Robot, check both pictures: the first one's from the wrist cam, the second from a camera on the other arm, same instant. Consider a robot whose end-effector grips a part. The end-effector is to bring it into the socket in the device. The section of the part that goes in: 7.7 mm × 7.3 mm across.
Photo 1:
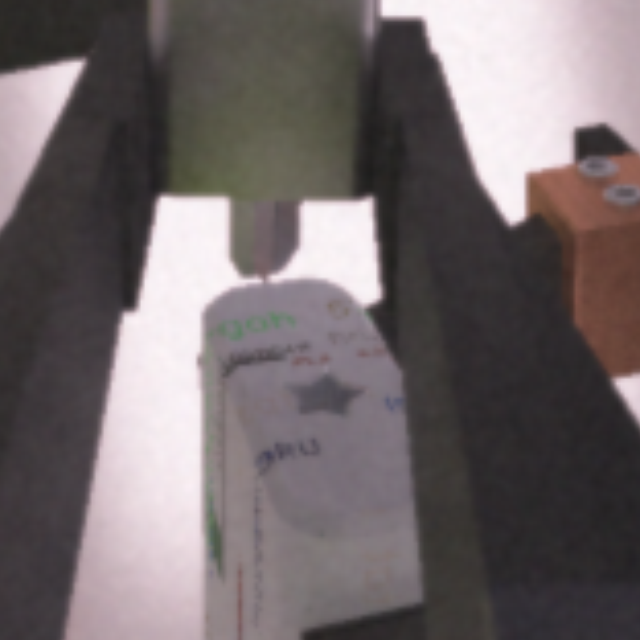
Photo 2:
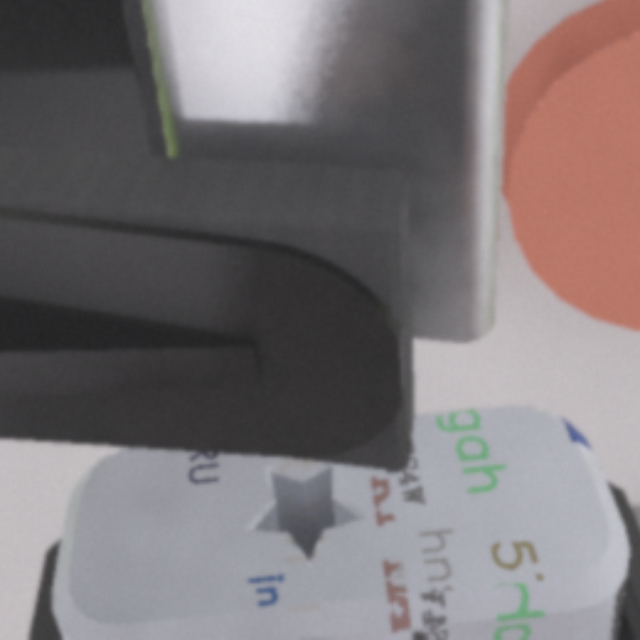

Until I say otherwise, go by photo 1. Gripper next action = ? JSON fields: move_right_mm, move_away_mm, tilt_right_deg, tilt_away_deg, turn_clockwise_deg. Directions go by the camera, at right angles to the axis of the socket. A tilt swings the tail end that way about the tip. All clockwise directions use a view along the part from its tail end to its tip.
{"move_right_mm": 6.7, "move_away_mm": -4.4, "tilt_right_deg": -1, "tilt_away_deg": -1, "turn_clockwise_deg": -15}

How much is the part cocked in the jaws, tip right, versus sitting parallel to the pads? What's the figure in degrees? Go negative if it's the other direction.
-2
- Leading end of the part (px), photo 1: (259, 271)
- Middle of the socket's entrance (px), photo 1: (324, 393)
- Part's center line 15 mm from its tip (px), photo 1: (263, 134)
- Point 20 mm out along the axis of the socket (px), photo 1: (329, 213)
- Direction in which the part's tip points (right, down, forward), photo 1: [-0.03, 0.96, 0.29]
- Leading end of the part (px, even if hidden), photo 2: (363, 345)
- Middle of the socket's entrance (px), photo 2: (304, 505)
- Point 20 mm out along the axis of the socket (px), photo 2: (280, 320)
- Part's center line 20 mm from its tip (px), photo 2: (352, 139)
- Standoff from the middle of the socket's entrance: 11.1 mm
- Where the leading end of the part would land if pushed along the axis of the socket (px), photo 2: (370, 441)
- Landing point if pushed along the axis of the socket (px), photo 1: (259, 368)

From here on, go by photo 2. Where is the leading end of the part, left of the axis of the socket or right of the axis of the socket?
Right

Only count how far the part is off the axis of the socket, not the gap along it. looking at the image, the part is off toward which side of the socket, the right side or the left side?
the right side
